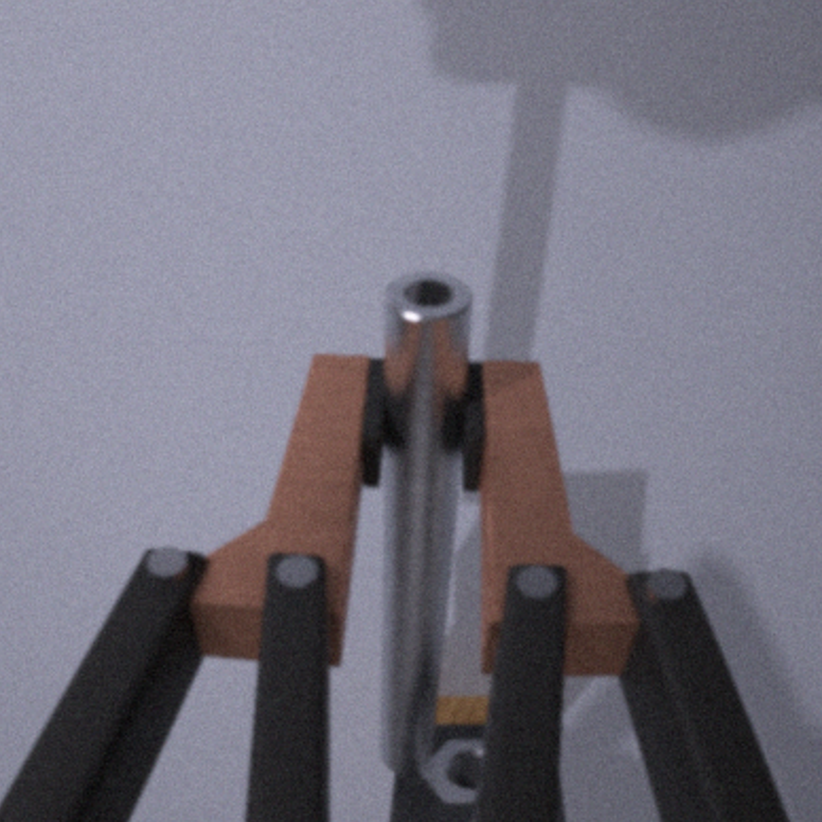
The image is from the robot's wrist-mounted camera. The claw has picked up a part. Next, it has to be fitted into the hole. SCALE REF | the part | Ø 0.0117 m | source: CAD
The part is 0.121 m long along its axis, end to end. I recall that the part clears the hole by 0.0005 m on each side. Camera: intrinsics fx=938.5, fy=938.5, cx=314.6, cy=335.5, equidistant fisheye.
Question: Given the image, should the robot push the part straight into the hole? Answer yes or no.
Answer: No. Tilt the part's back end 3 degrees left and 23 degrees away from the camera, pivoting on its tip. Move the part 16 mm right and 2 mm toward the camera. Then guide it straight in.
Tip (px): [405, 751]
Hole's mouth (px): [476, 769]
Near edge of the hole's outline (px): [476, 787]
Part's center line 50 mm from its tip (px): [414, 621]
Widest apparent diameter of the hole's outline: 57 px
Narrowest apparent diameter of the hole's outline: 35 px
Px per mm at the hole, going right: 4.5
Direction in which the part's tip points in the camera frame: [0.04, 0.81, 0.59]
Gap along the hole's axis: 4 mm
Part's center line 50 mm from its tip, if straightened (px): [402, 555]
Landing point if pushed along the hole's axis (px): [405, 764]
